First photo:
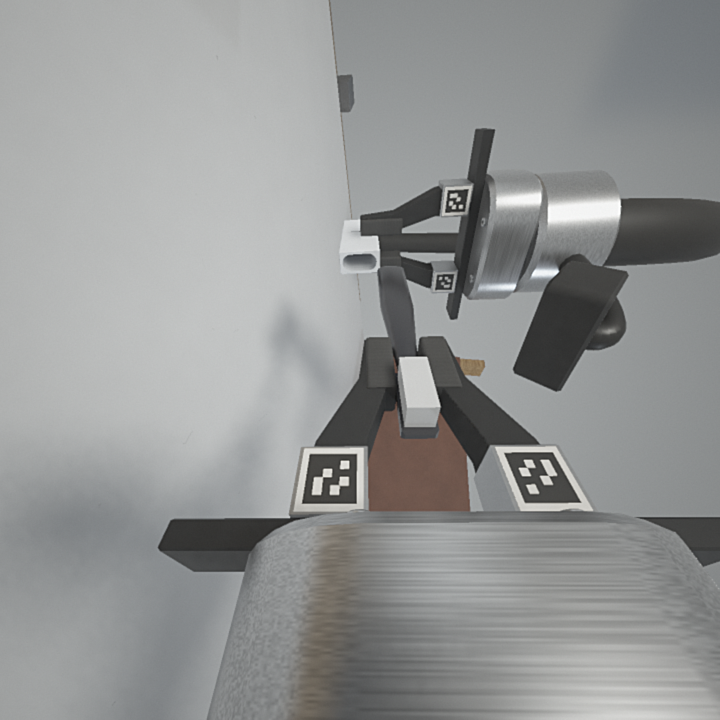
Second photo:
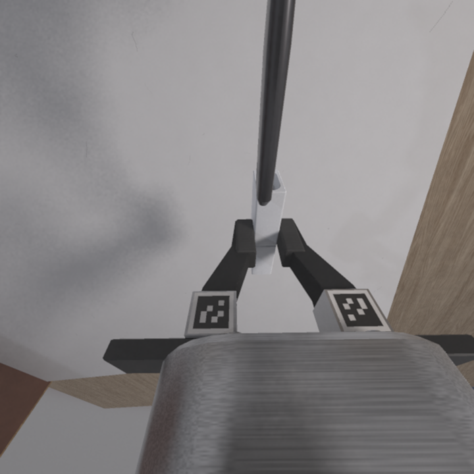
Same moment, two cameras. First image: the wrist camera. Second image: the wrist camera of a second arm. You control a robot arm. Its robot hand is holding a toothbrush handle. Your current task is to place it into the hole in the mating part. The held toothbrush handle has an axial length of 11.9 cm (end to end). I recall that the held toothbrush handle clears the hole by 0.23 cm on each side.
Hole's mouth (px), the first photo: (359, 262)
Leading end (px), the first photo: (389, 268)
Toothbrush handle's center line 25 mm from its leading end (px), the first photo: (393, 287)
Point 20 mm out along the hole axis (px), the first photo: (359, 276)
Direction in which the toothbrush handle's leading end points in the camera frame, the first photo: [0.01, -0.66, 0.75]
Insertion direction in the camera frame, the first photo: [0.01, -0.66, 0.75]
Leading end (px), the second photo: (262, 199)
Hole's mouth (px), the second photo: (268, 179)
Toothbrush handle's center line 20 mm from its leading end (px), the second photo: (266, 152)
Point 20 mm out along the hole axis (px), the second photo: (273, 136)
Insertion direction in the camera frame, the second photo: [0.02, 0.72, 0.70]
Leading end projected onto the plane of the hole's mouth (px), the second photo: (262, 199)
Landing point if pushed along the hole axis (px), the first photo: (389, 268)
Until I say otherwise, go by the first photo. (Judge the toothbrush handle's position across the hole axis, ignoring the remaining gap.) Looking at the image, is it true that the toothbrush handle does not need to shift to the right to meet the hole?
Yes
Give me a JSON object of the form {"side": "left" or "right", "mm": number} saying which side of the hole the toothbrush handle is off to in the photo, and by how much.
{"side": "right", "mm": 18.0}
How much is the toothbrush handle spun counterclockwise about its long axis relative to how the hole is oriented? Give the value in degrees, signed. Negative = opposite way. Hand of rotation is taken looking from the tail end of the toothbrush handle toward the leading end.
-2.0
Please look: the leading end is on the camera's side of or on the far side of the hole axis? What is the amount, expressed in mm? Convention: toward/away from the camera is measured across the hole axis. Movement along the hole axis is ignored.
6.0 mm to the far side
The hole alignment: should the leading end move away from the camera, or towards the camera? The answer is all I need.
Towards
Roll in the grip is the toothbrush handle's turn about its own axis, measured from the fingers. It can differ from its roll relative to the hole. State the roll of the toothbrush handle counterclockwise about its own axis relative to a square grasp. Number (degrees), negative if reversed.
0.0
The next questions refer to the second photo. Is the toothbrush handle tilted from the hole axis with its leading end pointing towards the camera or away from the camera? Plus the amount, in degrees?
0.0 deg
